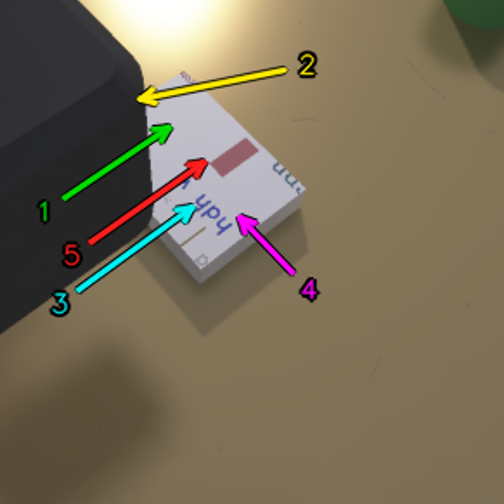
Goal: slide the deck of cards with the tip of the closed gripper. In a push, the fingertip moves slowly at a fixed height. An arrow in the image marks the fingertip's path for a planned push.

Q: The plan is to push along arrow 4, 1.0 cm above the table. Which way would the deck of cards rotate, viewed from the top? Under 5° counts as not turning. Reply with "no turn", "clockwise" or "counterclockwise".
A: no turn
